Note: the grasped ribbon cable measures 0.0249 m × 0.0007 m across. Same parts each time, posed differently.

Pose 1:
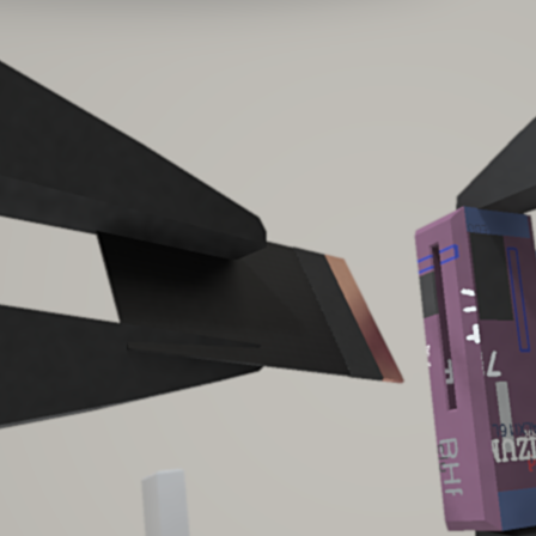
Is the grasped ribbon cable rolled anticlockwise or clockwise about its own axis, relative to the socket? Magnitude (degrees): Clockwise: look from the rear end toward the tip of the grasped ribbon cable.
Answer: anticlockwise, 31°

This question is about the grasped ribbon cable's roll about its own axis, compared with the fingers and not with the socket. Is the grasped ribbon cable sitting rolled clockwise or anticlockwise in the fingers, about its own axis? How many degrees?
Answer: anticlockwise, 31°

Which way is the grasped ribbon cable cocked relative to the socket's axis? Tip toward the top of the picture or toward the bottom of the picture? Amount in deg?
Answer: down, 7°

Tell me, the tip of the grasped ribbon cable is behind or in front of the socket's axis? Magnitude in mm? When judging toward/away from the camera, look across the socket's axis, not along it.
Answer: behind, 2.2 mm
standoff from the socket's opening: 11.9 mm

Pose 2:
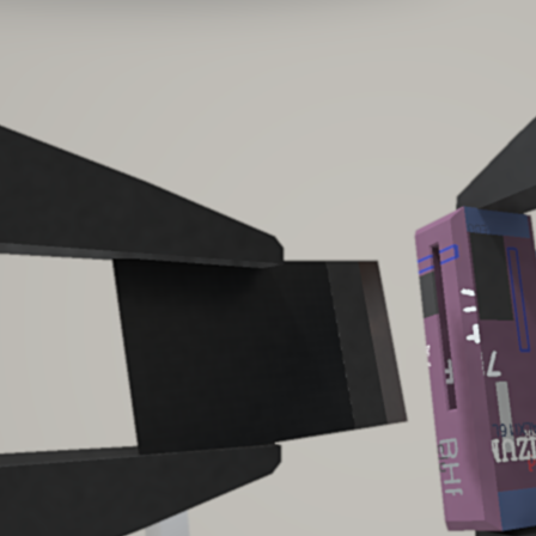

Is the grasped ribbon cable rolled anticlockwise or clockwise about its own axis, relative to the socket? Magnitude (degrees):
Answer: anticlockwise, 1°

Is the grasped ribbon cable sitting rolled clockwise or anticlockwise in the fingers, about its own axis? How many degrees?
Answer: anticlockwise, 12°

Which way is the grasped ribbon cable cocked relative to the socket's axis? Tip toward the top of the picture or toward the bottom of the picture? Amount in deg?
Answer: up, 4°

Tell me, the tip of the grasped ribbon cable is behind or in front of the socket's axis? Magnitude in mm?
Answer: behind, 0.8 mm
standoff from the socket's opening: 9.1 mm

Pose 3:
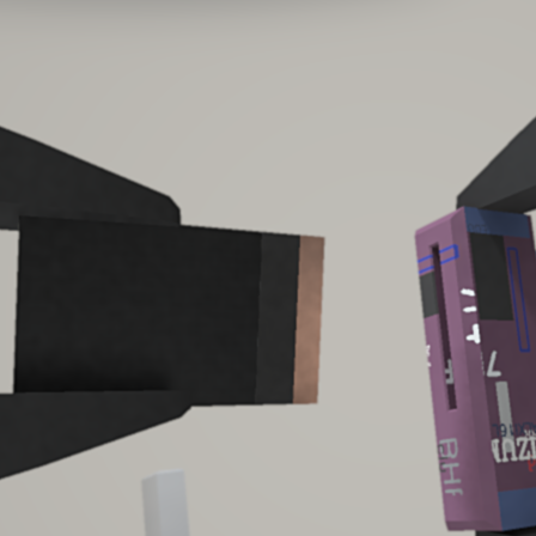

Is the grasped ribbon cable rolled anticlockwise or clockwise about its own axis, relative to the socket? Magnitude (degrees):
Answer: clockwise, 14°

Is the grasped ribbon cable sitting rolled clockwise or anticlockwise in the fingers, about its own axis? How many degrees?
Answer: clockwise, 14°

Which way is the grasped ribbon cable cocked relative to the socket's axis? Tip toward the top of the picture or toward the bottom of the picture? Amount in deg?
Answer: 0°

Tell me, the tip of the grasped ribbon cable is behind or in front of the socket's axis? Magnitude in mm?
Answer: behind, 5.5 mm
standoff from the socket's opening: 18.9 mm

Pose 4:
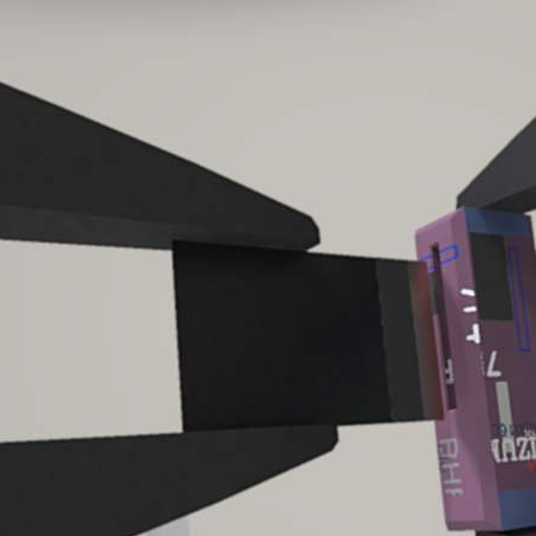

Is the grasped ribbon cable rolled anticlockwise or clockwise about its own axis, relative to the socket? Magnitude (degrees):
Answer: 0°

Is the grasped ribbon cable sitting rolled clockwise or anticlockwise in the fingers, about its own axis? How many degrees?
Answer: 0°

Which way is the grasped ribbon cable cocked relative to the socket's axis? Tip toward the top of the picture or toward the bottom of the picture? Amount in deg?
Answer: 0°

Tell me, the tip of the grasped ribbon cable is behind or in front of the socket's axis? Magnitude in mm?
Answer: in front, 0.4 mm
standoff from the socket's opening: 1.9 mm

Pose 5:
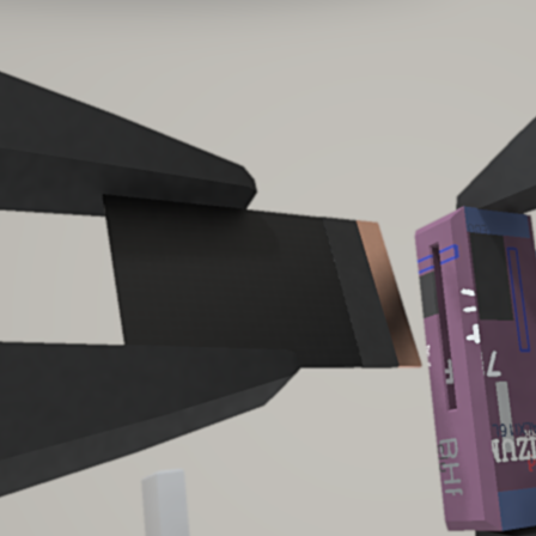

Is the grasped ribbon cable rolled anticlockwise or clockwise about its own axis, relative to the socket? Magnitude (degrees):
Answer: anticlockwise, 18°

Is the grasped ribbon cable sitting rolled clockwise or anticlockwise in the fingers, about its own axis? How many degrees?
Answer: 0°

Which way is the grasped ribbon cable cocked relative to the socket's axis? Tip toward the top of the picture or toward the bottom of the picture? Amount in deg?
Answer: 0°

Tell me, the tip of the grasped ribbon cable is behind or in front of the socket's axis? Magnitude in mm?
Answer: in front, 1.0 mm
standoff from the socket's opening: 9.4 mm

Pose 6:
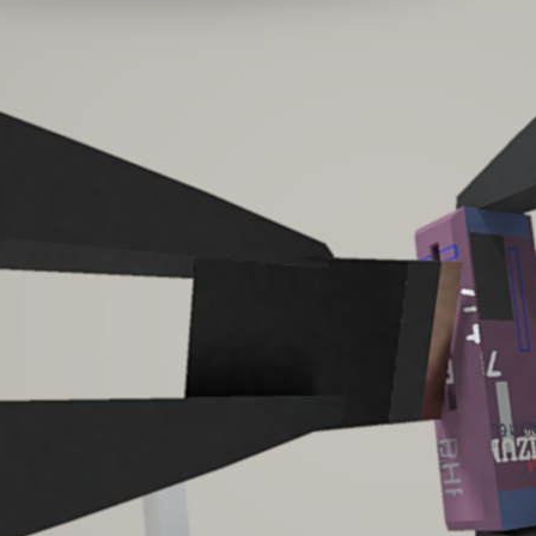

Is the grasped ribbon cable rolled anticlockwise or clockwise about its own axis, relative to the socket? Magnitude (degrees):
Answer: clockwise, 25°

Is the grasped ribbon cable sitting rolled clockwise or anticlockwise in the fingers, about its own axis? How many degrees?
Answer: clockwise, 25°

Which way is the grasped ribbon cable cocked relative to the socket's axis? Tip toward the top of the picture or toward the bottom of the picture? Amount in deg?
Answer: up, 2°

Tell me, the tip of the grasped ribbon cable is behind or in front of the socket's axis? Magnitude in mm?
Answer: in front, 2.8 mm
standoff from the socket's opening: 0.6 mm

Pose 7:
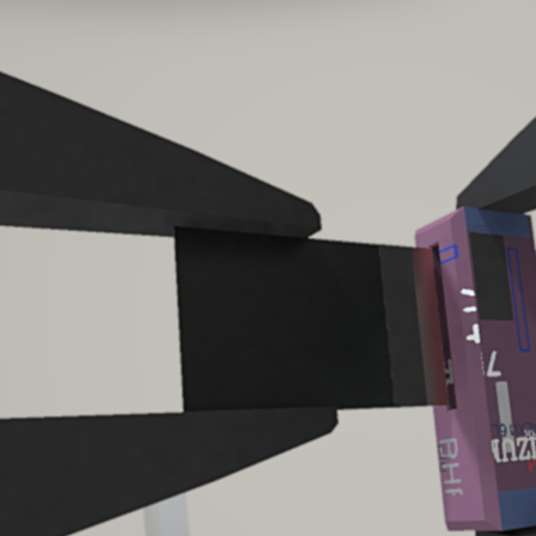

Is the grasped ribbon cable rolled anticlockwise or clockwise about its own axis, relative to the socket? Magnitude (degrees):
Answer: 0°

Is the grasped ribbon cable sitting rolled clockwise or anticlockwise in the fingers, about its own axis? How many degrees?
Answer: 0°

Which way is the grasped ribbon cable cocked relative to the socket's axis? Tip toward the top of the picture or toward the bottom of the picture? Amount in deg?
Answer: 0°

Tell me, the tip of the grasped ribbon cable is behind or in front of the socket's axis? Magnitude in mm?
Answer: 0.0 mm
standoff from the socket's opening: 0.8 mm

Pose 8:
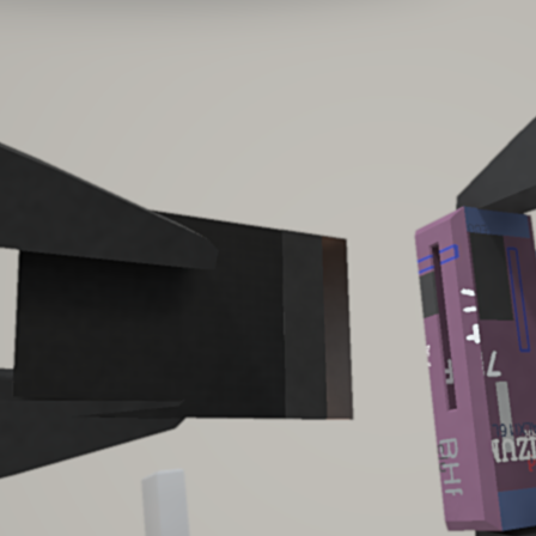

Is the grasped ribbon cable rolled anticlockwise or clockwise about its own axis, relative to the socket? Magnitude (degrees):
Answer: clockwise, 1°

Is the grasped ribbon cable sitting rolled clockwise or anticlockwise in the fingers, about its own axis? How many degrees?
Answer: anticlockwise, 27°

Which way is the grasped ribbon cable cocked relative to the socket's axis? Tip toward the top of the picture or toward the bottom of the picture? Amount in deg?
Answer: down, 3°

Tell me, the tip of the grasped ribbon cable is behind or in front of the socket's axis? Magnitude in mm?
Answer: in front, 7.0 mm
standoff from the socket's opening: 21.6 mm
